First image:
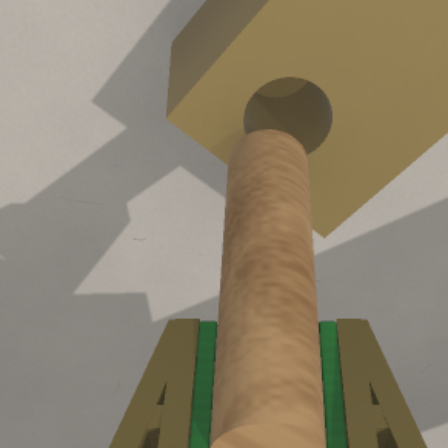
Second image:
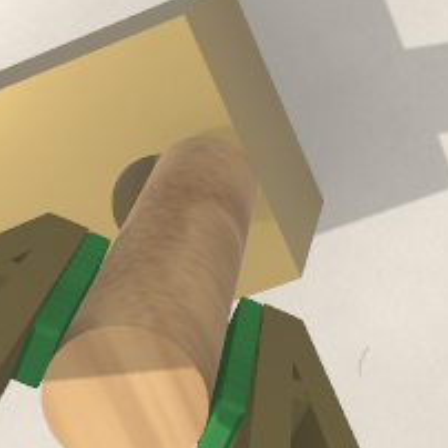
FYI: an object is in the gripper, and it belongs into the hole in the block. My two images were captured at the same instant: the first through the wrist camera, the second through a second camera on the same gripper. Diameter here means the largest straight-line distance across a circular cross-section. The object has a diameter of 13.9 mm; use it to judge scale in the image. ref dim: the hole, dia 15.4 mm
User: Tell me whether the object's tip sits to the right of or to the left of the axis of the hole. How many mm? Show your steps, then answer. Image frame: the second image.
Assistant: Leading end at (204, 187), hole at (166, 207)
Gap along the axis ≈ 3.3 mm
Pushed straight in, it lands at (209, 179)
Its miss has a component of 43.6 px to the right
Scale that way ≈ 7.27 px/mm
Offset = 43.6 / 7.27 = 6.0 mm
Answer: right, 6.0 mm
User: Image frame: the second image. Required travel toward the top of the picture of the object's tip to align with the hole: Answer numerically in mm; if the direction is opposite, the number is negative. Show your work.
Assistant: Leading end at (204, 187), hole at (166, 207)
Gap along the axis ≈ 3.3 mm
Pushed straight in, it lands at (209, 179)
Its miss has a component of 30.6 px toward the top of the picture
Scale that way ≈ 6.97 px/mm
Offset = 30.6 / 6.97 = 4.4 mm
Answer: -4.4
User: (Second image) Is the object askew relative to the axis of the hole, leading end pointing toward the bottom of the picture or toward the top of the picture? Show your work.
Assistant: Leading end at (204, 187)
50 mm back along its center line: (142, 355)
If it were straight, that would be at (95, 368)
The difference has a component of 14.8 px toward the top of the picture
At about 9.86 px/mm, that's 14.8 / 9.86 = 1.5 mm
Its rear end leans asin(1.5 / 50) = 2° that way, so its leading end points toward the bottom of the picture
Answer: down
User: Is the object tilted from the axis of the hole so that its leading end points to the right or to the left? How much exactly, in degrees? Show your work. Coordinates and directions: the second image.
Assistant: Leading end at (204, 187)
50 mm back along its center line: (142, 355)
If it were straight, that would be at (95, 368)
The difference has a component of 46.9 px to the right
At about 10.81 px/mm, that's 46.9 / 10.81 = 4.3 mm
Its rear end leans asin(4.3 / 50) = 5° that way, so its leading end points to the left
Answer: left, 5°
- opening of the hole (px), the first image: (288, 120)
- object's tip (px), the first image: (267, 164)
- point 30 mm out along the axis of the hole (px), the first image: (306, 224)
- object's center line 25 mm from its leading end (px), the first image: (268, 262)
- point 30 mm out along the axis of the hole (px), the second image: (105, 300)
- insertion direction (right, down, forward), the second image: [0.12, -0.35, 0.93]
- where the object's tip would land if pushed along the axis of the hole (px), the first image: (266, 154)
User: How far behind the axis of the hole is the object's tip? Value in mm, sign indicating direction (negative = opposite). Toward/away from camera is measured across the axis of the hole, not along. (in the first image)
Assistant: +5.9
